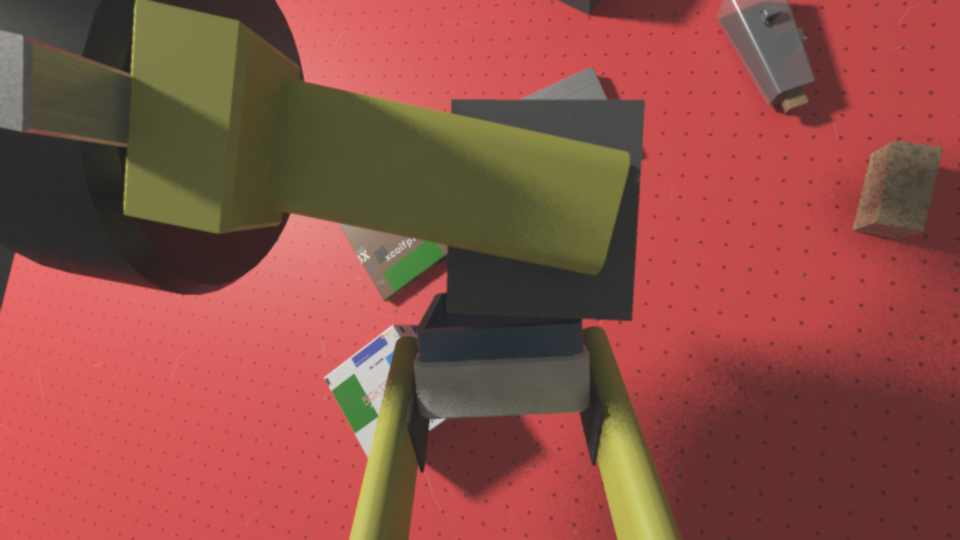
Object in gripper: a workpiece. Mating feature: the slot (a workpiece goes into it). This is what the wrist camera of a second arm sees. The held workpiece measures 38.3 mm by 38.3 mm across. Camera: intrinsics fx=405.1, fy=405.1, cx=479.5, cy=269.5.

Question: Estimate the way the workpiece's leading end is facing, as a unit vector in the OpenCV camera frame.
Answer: [-0.03, 1.00, 0.08]

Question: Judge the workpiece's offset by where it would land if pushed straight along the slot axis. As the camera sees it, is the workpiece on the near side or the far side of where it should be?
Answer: the near side

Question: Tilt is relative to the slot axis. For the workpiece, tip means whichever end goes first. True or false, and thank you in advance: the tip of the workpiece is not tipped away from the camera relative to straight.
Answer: True

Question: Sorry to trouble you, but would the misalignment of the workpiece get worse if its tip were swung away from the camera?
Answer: No

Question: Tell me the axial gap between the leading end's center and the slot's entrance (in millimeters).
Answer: 5.6 mm

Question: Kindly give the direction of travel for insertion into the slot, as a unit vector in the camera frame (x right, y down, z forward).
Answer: [0.07, 0.98, 0.17]

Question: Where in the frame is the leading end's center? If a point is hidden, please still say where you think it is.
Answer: (532, 302)

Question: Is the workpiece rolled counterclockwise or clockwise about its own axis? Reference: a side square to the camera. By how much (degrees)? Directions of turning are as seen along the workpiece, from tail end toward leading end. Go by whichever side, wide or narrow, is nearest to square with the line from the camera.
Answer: counterclockwise, 3°

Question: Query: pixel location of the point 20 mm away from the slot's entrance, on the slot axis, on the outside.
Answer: (493, 240)

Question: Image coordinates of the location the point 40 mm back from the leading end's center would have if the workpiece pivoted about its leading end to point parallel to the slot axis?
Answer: (525, 139)

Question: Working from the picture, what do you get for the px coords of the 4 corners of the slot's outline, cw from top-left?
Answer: (442, 293), (551, 287), (574, 320), (424, 328)

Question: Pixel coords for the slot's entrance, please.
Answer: (497, 305)

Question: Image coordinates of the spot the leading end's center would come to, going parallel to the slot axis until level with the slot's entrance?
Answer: (533, 323)

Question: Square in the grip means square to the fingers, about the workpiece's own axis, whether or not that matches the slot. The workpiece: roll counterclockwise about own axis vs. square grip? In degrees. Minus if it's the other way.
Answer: -5

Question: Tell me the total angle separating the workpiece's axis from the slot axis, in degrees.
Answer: 8°
